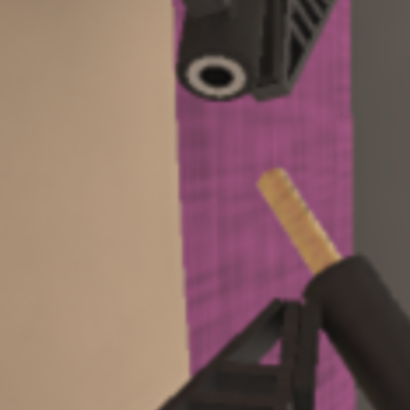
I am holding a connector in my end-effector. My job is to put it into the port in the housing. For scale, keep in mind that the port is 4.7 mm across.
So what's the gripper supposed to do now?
Tilt the connector's tail end 30° to the left, pivoting on its tip. Shift the connector 8.1 mm to the left and 9.6 mm nearer to the camera. Then guide it straight in.
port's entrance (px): [216, 76]
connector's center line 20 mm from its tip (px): [344, 292]
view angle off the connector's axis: 58°
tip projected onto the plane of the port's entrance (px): [272, 128]
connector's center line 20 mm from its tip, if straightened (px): [261, 307]
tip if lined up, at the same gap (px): [210, 124]
